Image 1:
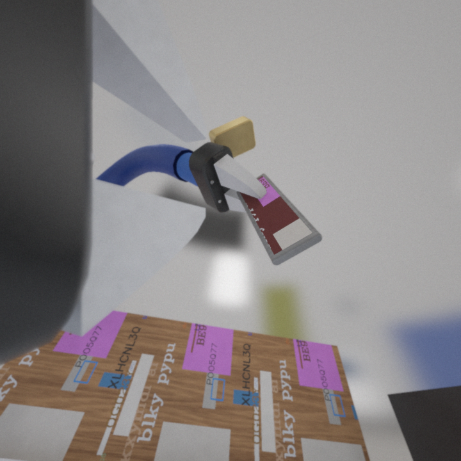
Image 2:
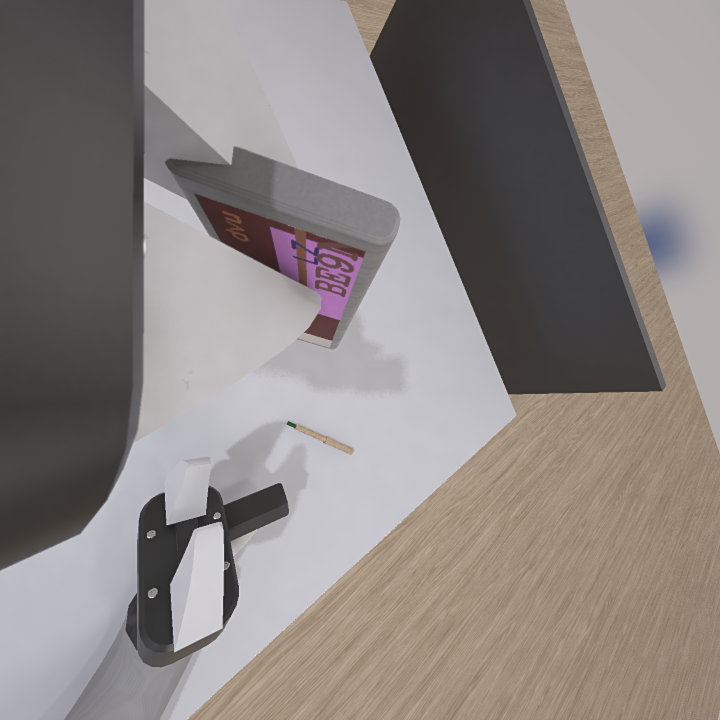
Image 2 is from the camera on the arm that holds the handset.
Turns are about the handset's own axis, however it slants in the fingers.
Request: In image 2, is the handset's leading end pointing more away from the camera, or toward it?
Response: Away
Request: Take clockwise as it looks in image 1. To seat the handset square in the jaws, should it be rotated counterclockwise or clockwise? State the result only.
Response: Clockwise
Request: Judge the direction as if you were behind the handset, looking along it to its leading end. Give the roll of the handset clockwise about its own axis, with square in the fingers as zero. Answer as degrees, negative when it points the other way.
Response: 16
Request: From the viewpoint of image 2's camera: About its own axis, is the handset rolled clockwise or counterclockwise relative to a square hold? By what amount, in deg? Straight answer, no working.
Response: 16° clockwise
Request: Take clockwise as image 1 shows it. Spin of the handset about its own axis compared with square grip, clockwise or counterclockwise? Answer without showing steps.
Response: Counterclockwise
